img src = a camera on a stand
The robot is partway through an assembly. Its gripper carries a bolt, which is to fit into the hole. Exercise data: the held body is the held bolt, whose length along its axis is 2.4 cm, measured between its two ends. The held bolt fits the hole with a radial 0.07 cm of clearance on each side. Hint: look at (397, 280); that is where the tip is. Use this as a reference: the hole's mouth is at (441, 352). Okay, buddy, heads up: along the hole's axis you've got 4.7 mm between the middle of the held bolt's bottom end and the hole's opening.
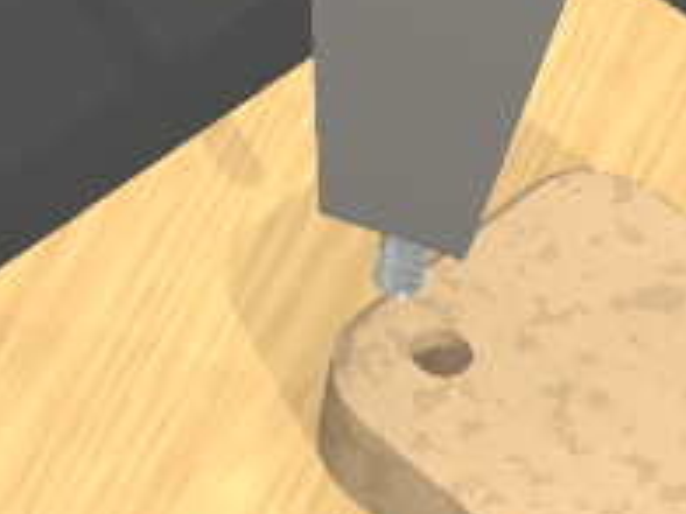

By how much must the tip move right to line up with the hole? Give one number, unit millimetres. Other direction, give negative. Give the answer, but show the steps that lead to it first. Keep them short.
Tip at (397, 280), hole at (441, 352)
Gap along the axis ≈ 4.7 mm
Pushed straight in, it lands at (391, 305)
Its miss has a component of 58.7 px left
Scale that way ≈ 8.47 px/mm
Offset = 58.7 / 8.47 = 6.9 mm
Answer: 6.9
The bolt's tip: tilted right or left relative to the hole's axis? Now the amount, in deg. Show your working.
Tip at (397, 280)
10 mm back along its center line: (409, 228)
If it were straight, that would be at (408, 227)
The difference has a component of 1.0 px right
At about 8.7 px/mm, that's 1.0 / 8.7 = 0.1 mm
Its upper end leans asin(0.1 / 10) = 1° that way, so its tip points left
Answer: Left, 1°
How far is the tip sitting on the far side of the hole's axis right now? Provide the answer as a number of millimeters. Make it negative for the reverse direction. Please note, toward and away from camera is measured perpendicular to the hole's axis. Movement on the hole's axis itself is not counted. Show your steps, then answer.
Tip at (397, 280), hole at (441, 352)
Gap along the axis ≈ 4.7 mm
Pushed straight in, it lands at (391, 305)
Its miss has a component of 34.4 px to the far side
Scale that way ≈ 6.43 px/mm
Offset = 34.4 / 6.43 = 5.3 mm
Answer: 5.3
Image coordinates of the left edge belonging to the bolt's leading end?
(373, 274)
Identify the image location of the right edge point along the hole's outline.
(471, 359)
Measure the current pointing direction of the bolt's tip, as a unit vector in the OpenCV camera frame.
[0.00, 0.65, 0.76]
